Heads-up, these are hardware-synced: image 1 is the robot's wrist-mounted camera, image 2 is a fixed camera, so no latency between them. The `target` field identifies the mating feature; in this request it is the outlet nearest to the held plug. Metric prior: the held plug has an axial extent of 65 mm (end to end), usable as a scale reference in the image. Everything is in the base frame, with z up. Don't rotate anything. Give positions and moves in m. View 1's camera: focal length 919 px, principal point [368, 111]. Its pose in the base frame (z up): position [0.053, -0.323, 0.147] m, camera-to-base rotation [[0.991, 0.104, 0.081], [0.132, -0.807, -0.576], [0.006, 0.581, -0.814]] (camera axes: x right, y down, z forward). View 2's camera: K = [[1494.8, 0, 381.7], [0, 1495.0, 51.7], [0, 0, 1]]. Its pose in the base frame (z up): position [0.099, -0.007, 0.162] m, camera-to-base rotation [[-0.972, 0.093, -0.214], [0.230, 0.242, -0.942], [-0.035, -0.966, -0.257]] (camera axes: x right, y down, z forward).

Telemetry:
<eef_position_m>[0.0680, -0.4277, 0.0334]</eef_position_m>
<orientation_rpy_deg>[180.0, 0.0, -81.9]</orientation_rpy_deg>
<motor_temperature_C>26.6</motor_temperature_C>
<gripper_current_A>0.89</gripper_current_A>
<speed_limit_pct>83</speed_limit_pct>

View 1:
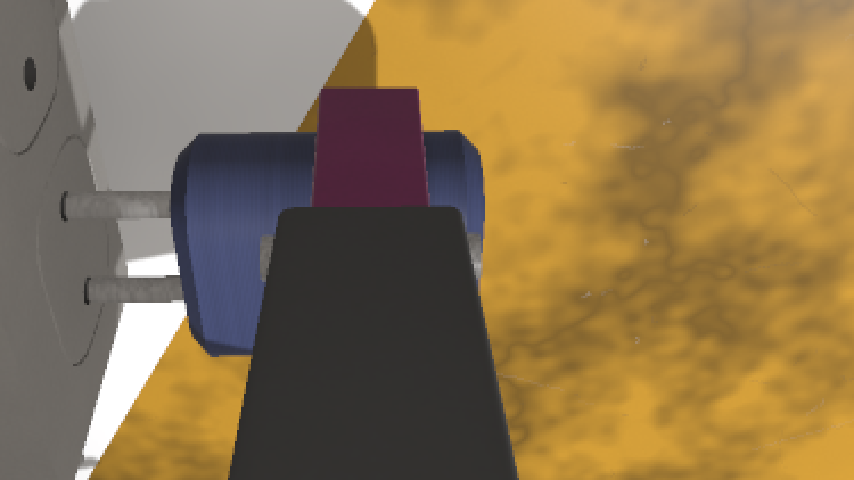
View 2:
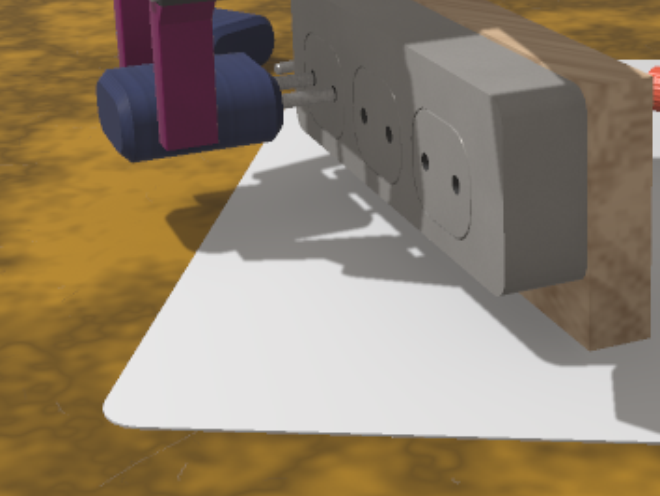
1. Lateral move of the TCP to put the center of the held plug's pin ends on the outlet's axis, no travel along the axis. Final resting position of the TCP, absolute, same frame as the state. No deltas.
[0.0680, -0.4277, 0.0336]
